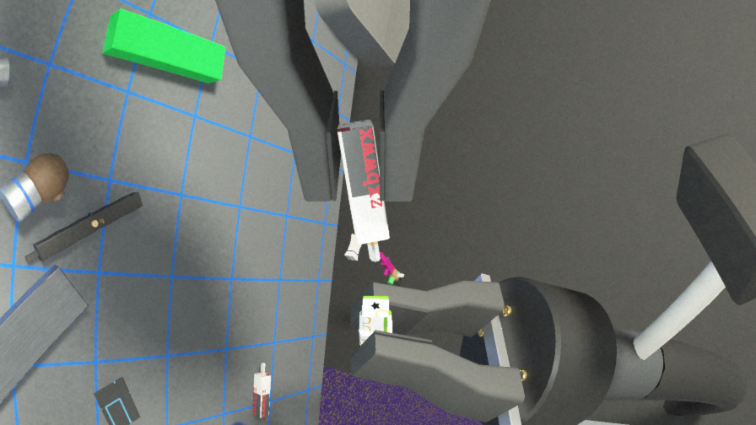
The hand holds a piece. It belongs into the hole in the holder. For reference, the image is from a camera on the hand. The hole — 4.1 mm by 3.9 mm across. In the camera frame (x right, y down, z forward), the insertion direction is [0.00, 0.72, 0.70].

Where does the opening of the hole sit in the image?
(375, 305)

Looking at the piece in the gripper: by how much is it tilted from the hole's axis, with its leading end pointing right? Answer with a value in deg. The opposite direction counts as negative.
+8

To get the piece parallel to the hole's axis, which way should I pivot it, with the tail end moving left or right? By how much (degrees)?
8° right

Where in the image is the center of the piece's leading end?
(375, 260)

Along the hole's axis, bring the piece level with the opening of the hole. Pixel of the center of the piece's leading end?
(375, 287)

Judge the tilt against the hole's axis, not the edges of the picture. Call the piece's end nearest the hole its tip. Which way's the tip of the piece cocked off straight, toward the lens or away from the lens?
Toward

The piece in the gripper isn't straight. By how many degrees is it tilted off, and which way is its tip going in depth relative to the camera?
19°, tip toward the camera

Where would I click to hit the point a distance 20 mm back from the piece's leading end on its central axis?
(367, 208)

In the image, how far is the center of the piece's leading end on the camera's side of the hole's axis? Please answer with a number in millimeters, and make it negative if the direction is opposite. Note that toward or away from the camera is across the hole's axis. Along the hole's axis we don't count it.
-9

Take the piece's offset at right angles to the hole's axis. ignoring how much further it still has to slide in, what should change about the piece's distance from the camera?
make it closer

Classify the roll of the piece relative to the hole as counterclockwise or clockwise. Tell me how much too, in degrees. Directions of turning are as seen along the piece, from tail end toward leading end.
Unclear from this view: probably between 4° clockwise and 25° counterclockwise. I'd look again from closer, or from another side.

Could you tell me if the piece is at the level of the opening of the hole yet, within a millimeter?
No
